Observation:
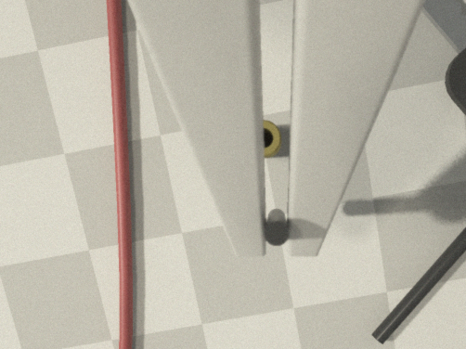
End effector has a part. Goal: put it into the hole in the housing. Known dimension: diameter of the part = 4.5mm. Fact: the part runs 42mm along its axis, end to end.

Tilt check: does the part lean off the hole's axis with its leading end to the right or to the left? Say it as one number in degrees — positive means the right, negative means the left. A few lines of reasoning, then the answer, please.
Leading end at (276, 217)
30 mm back along its center line: (276, 227)
If it were straight, that would be at (274, 229)
The difference has a component of 2.2 px to the right
At about 5.01 px/mm, that's 2.2 / 5.01 = 0.4 mm
Its top leans asin(0.4 / 30) = 1° that way, so its leading end points to the left
Answer: -1
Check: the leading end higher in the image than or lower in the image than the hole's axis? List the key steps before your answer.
Leading end at (276, 217), hole at (263, 138)
Gap along the axis ≈ 0.2 mm
Pushed straight in, it lands at (276, 217)
Its miss has a component of 79.2 px toward the bottom of the picture
Scale that way ≈ 4.02 px/mm
Offset = 79.2 / 4.02 = 19.7 mm
Answer: Lower
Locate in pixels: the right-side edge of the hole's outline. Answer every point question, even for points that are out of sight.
(273, 138)
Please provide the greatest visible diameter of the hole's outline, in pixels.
20 px
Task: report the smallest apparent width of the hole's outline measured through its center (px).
19 px
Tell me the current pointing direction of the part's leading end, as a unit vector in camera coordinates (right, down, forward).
[0.00, -0.18, 0.98]
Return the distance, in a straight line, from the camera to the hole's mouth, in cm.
13.5 cm
